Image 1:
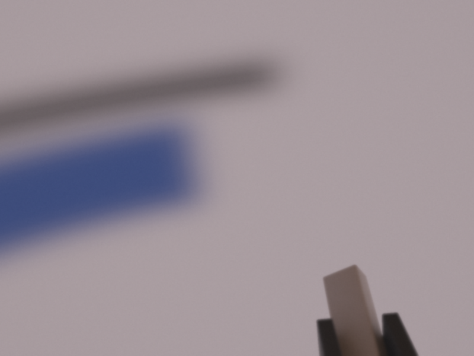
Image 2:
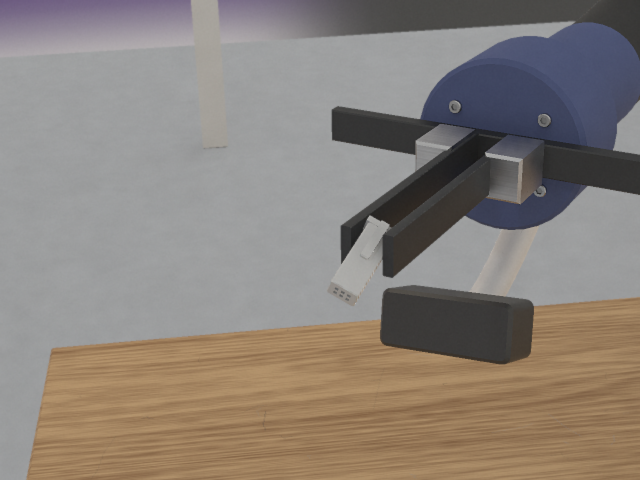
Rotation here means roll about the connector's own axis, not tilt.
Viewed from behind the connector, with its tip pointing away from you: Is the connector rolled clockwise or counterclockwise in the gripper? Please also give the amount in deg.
Counterclockwise, 28 deg
